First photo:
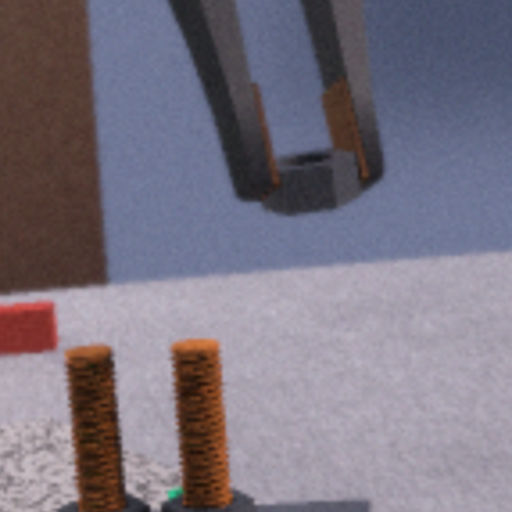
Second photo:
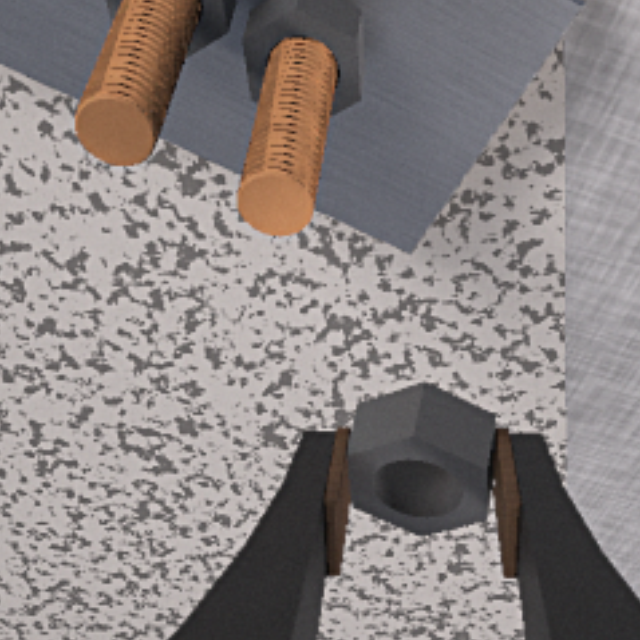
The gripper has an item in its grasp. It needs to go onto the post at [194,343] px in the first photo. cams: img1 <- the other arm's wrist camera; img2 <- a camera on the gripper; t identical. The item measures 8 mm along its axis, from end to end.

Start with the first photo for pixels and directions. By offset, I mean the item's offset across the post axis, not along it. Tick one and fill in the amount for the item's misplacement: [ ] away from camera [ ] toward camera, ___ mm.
Toward camera, 3.1 mm
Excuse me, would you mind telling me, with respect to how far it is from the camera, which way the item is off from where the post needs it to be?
Too near the camera
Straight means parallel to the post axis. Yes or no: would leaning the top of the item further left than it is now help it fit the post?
no
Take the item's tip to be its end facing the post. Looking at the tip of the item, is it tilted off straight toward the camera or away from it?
Away
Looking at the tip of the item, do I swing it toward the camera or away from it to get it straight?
Toward
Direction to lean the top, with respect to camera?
Away from the camera.
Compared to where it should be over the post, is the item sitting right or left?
right
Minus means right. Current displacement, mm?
-23.8 mm
